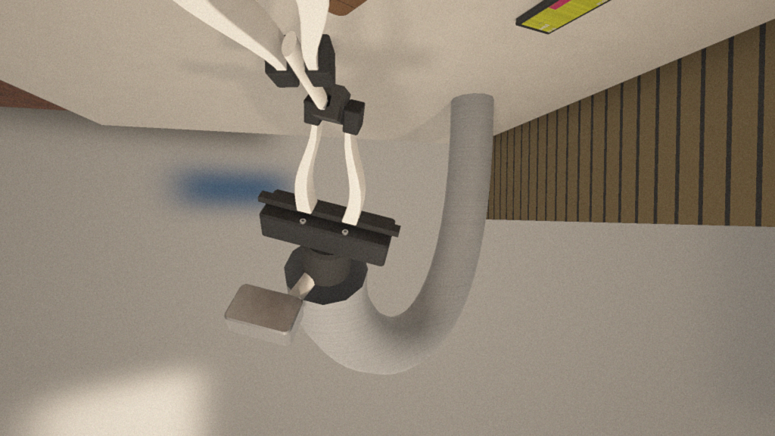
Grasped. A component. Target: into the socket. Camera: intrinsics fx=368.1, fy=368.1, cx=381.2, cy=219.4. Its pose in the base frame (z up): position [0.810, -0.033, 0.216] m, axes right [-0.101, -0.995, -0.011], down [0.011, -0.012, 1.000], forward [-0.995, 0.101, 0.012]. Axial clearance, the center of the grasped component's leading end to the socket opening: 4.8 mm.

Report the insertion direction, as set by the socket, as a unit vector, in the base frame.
[-0.99, 0.02, -0.12]

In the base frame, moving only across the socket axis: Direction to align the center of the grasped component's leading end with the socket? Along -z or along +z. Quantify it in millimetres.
-z, 3.1 mm

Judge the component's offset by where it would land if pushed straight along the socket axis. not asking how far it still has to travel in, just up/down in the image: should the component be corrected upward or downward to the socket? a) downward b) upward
b

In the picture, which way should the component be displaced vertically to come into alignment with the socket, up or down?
Up

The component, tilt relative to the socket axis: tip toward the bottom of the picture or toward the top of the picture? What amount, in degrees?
down, 6°

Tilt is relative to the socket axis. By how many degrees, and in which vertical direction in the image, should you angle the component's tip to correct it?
6° up

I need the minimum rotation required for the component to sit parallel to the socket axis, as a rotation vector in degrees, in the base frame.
[-1, -6, 4]

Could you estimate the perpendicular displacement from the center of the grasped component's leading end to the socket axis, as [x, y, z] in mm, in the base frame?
[0.4, -0.9, -3.1]
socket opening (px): [327, 100]
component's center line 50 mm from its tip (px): [304, 69]
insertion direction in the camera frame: [0.09, -0.13, 0.99]
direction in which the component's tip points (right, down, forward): [0.01, -0.03, 1.00]
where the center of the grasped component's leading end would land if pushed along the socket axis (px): [326, 106]
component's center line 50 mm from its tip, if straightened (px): [295, 82]
